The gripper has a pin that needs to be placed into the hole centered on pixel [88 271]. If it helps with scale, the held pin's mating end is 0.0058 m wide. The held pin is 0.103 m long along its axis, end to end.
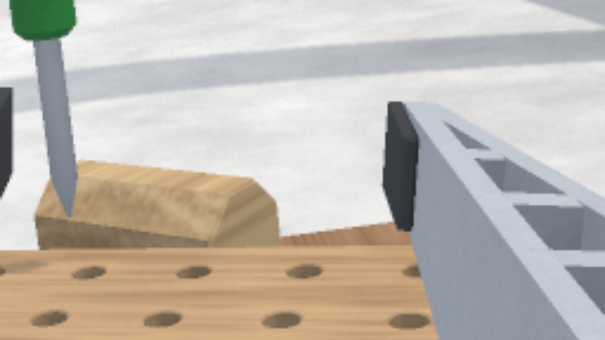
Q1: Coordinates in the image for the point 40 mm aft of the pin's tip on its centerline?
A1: [45, 33]

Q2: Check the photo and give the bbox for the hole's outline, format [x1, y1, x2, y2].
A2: [71, 265, 105, 278]

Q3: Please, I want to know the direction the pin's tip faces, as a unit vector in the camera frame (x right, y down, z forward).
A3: [0.11, 0.98, 0.15]

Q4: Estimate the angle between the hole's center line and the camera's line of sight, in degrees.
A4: 69°

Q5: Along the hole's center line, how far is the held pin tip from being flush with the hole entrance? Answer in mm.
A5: 9.9 mm

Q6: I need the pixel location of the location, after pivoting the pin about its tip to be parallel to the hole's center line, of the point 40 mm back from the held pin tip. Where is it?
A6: [43, 34]

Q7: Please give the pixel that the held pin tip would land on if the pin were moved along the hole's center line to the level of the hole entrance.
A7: [75, 260]

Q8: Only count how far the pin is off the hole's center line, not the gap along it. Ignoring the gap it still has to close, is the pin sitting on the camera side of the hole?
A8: No

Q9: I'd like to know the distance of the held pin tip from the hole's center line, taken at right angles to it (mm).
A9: 8.1 mm
